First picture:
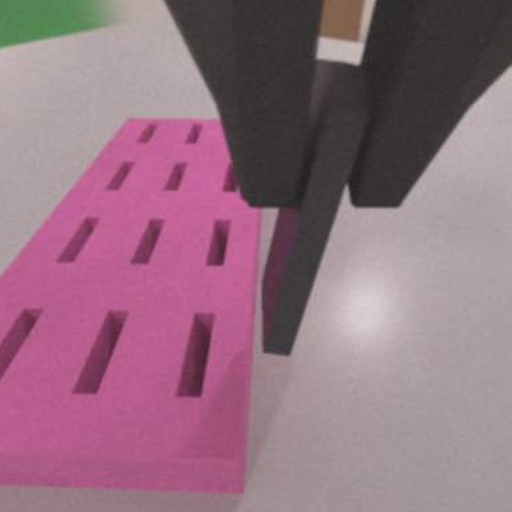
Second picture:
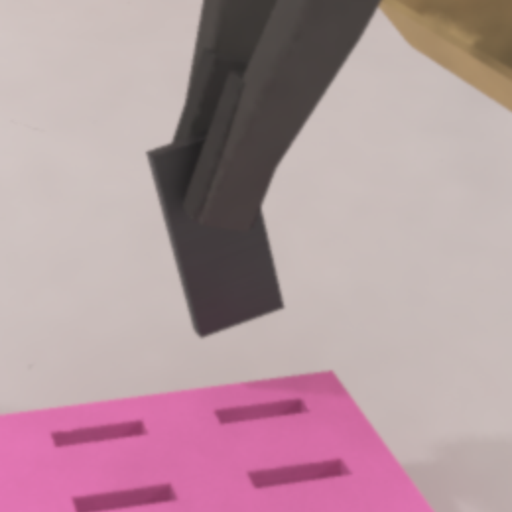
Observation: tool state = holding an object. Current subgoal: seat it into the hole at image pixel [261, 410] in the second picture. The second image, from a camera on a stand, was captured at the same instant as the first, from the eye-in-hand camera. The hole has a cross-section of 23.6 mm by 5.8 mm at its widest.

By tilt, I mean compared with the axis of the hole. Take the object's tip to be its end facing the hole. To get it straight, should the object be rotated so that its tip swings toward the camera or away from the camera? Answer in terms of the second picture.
Away from the camera
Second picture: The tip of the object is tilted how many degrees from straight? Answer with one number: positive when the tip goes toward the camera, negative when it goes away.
+5°
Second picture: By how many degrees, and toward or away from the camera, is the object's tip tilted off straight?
5 degrees, toward the camera.
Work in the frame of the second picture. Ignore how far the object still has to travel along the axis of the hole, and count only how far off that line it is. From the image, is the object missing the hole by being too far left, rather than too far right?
Yes
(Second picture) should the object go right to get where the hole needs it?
yes
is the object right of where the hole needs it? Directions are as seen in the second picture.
no
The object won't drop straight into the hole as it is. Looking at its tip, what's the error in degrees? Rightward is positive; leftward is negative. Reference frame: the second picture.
+17°
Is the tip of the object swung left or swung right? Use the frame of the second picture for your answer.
It's swung right.
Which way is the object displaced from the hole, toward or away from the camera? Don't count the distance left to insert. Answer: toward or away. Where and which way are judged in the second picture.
away
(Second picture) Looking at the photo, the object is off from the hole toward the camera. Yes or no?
No
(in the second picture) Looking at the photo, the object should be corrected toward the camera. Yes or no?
Yes
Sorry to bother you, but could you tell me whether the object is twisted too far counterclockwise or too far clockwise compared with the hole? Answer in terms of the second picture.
Counterclockwise
